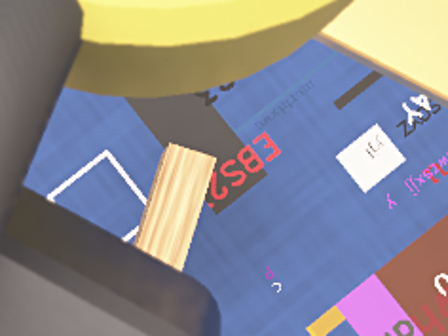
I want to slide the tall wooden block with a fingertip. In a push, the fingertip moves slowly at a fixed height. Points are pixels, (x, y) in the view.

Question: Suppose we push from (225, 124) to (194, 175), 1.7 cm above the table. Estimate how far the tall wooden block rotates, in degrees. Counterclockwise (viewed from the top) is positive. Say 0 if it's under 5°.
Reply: 0
